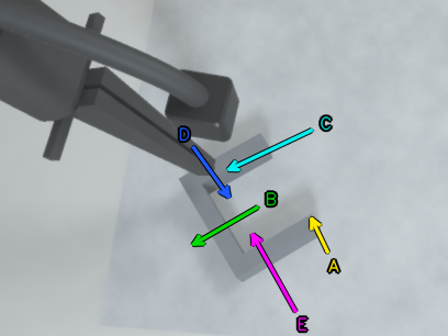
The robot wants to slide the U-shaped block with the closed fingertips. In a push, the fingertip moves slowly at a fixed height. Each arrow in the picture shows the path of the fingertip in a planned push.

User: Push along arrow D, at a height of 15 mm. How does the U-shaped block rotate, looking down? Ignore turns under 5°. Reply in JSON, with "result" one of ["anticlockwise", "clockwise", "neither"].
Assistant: {"result": "neither"}
